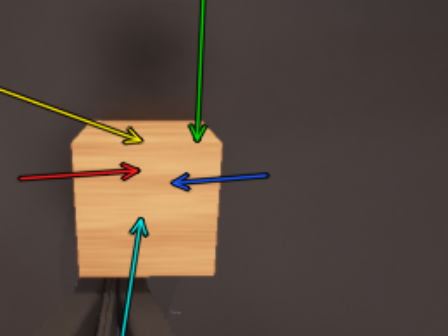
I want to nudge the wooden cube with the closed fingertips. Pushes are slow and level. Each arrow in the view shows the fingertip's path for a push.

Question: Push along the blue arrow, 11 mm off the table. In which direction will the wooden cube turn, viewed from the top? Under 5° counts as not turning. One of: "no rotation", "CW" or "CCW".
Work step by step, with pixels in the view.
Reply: The push goes from [266, 175] to [173, 183].
In the view, it goes mostly left.
The center of mass is at [146, 191]. Projected to the push's height, it's at [146, 185].
The push's line passes through the center of mass.
Pushing left, through the center of mass, slides it with almost no turn.
Answer: no rotation
